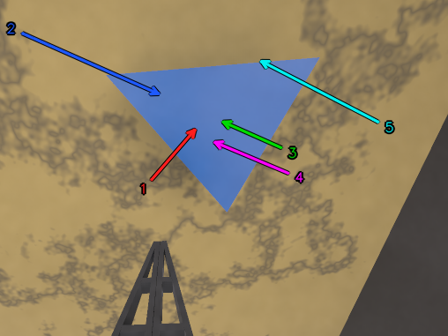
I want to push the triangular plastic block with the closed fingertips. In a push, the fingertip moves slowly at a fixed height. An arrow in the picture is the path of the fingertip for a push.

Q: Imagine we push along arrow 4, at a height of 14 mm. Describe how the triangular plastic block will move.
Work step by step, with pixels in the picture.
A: The push goes from [288, 173] to [215, 142].
In the picture, it goes mostly left.
The center of mass is at [210, 116].
The push's line passes below the center of mass.
Pushing left, below the center of mass, turns it clockwise.
Answer: It slides, and turns clockwise by about 25° (seen from above).
